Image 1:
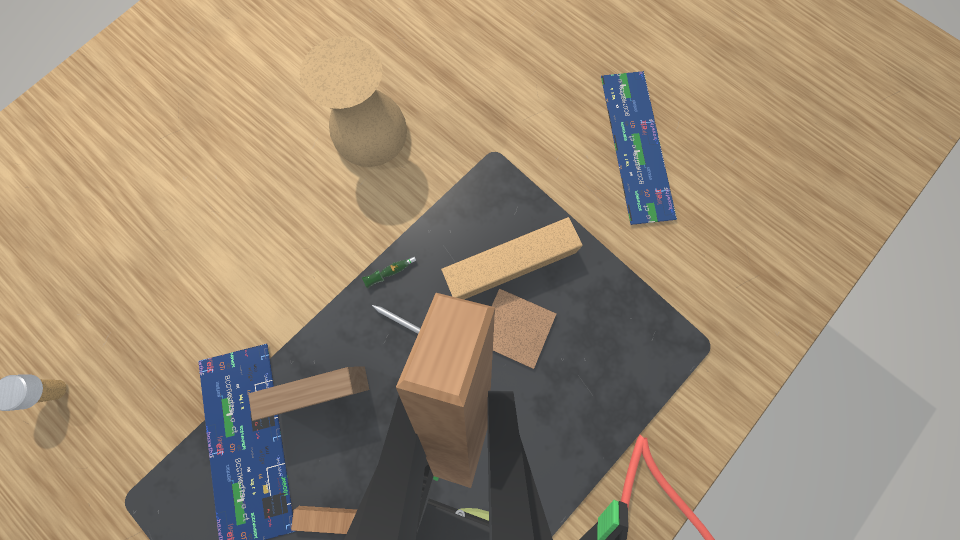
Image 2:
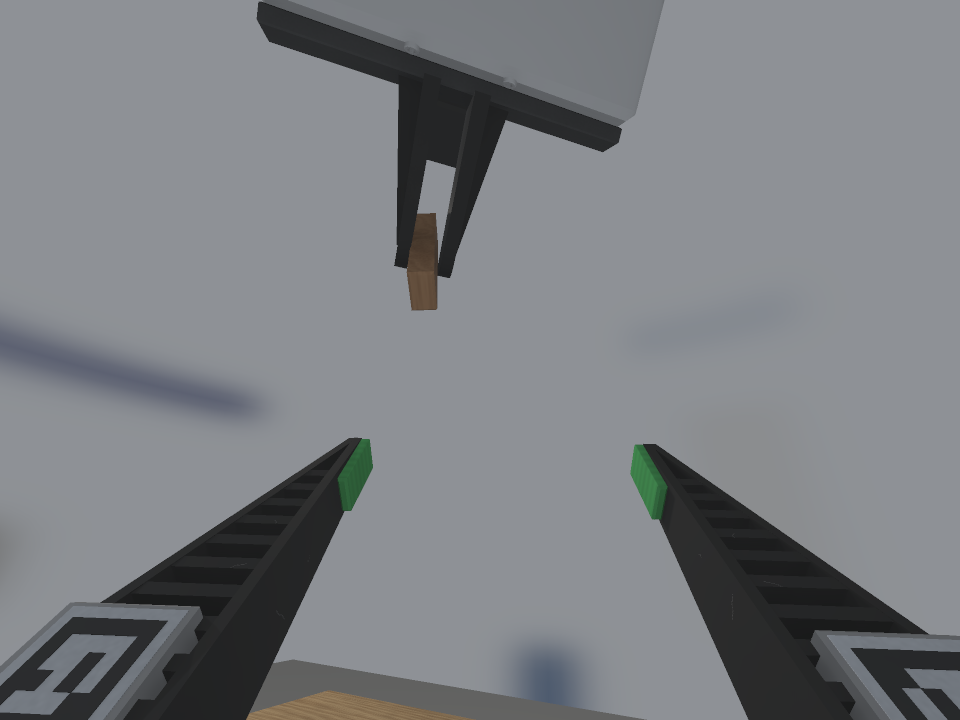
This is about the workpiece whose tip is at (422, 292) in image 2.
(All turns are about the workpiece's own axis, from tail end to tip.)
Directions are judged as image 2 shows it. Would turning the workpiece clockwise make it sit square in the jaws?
yes

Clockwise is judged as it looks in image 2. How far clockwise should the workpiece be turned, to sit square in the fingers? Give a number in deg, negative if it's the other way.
16

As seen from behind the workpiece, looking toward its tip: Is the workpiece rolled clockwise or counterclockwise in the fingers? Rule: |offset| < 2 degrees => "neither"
clockwise

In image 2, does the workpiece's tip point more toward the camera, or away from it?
toward

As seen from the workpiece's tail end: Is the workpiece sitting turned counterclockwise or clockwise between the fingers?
clockwise
